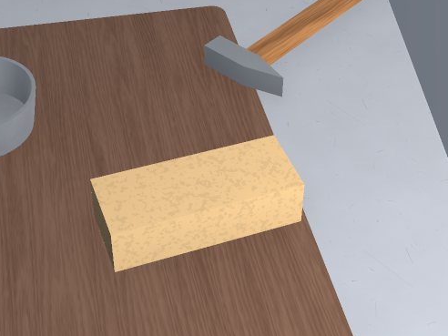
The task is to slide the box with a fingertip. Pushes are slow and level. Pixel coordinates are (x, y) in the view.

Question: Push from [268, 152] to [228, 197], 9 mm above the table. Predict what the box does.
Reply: It slides, and turns clockwise by about 15° (seen from above).
